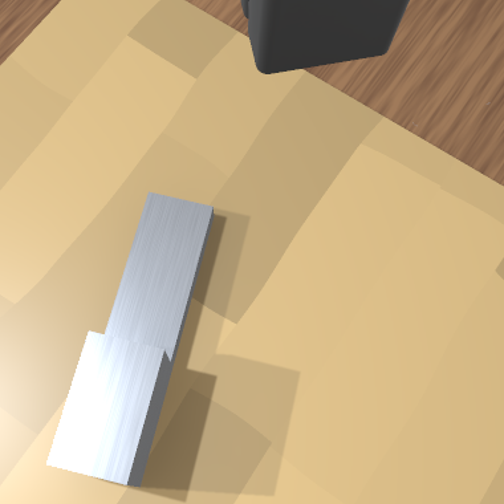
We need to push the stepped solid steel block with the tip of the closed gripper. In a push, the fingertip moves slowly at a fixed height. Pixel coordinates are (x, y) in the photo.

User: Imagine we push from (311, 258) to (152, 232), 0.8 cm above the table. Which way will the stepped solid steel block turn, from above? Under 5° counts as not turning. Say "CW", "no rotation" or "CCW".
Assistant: CCW
